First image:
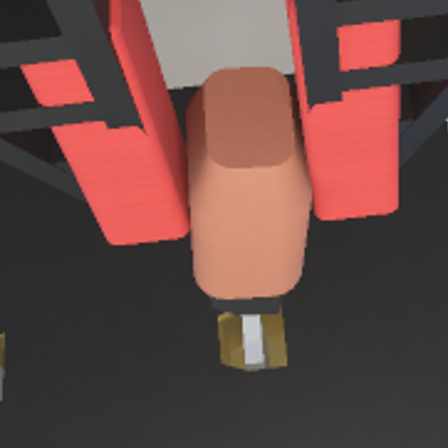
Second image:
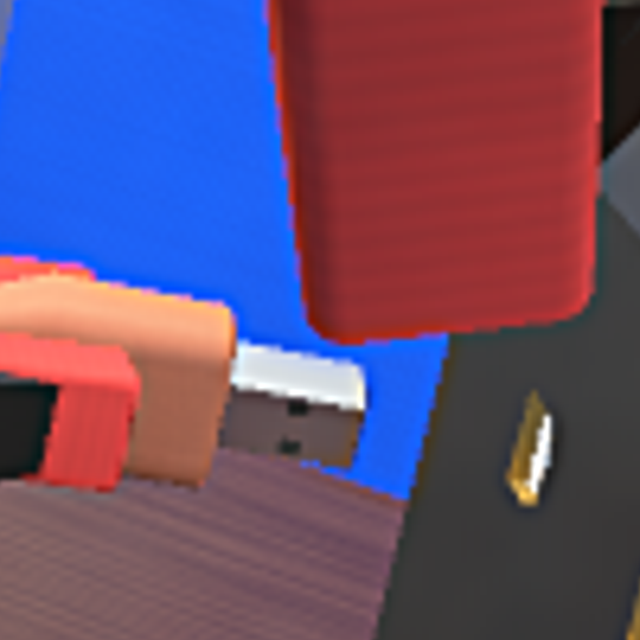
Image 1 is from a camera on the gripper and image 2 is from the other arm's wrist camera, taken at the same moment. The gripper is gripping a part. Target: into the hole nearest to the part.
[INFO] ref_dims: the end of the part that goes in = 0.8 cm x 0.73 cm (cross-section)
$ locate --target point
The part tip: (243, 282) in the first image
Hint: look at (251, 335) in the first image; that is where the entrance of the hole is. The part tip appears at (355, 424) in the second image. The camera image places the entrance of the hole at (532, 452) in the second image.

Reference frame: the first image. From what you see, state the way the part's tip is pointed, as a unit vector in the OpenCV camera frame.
[-0.05, 0.54, 0.84]

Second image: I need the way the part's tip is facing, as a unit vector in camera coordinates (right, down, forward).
[0.98, 0.19, 0.09]

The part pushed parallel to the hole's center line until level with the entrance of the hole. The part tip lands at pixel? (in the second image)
(529, 448)

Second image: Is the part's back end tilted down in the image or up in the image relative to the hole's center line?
Up

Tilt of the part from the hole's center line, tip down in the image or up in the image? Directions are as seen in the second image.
Down

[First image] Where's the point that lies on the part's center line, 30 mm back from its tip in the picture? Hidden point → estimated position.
(248, 138)

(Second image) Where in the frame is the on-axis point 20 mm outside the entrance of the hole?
(309, 420)

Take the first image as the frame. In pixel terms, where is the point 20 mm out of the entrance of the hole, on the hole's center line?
(231, 267)

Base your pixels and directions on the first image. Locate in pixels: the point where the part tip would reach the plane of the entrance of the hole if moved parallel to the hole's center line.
(258, 334)

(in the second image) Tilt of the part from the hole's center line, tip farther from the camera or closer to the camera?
Closer

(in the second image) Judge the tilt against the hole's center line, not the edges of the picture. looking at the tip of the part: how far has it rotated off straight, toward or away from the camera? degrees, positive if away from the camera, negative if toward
-7°

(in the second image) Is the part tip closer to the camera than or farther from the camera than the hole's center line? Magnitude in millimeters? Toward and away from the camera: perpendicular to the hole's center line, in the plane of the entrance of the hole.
Farther, 0.8 mm

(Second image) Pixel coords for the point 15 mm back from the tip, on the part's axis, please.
(183, 391)
